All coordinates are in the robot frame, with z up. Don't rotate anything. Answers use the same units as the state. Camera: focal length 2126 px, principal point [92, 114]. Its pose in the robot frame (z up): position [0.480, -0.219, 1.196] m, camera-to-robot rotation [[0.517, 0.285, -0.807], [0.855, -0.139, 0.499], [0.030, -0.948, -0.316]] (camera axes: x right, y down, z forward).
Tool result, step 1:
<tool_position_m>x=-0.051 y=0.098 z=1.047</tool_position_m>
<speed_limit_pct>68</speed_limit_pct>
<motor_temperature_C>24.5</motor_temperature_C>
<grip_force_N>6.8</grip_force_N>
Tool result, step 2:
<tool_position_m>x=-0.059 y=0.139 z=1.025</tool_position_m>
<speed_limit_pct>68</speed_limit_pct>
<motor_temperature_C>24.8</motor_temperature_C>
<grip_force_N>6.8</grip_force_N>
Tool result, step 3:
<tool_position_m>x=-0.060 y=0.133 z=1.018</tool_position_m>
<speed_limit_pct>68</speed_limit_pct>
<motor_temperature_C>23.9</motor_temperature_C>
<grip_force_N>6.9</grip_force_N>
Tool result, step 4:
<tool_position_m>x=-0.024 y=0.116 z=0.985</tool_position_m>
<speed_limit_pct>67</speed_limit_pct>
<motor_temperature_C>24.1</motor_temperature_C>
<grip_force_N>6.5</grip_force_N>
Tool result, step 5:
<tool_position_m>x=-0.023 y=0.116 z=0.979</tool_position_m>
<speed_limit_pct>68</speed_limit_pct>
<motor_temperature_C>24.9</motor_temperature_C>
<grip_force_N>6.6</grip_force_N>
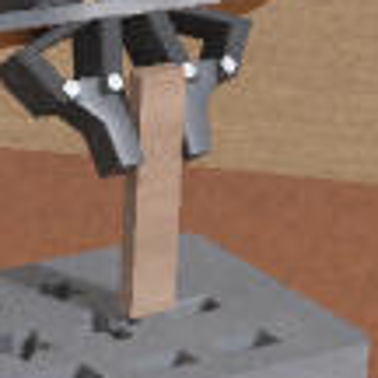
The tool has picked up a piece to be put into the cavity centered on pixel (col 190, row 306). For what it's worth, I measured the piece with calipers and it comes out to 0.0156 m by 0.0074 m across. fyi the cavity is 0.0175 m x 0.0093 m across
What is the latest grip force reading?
6.6 N
